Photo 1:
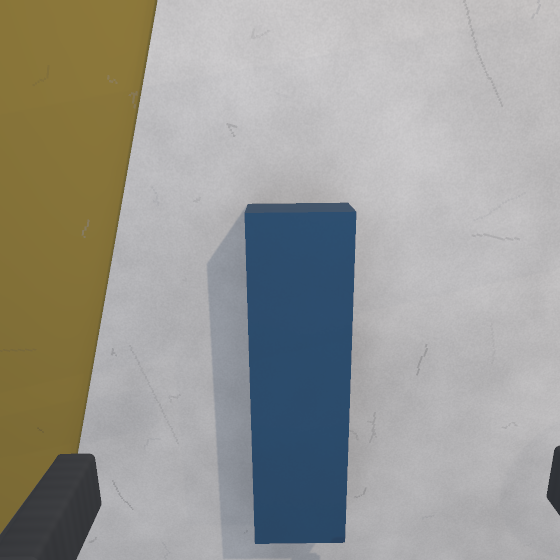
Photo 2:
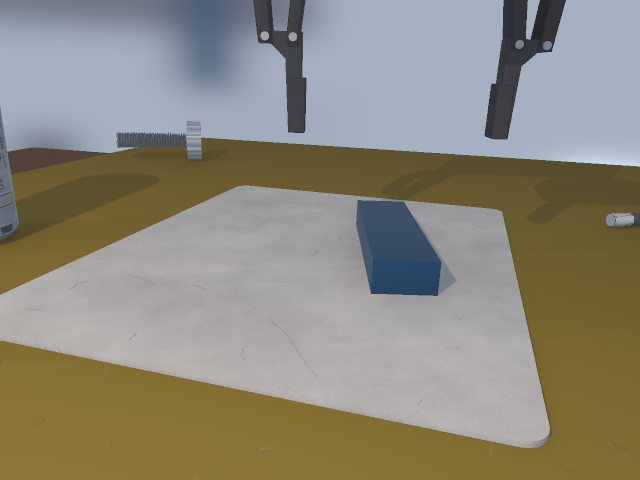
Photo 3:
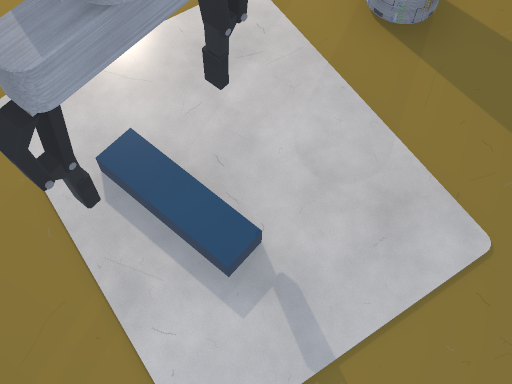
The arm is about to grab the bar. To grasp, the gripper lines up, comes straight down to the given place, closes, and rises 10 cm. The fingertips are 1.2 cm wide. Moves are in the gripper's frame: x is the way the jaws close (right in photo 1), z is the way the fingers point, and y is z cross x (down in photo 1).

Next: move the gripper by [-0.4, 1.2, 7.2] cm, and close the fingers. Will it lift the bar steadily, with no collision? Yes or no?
Yes

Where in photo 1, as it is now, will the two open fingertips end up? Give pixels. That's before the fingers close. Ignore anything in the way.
[155, 377] and [435, 373]

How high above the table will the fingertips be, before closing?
0.6 cm
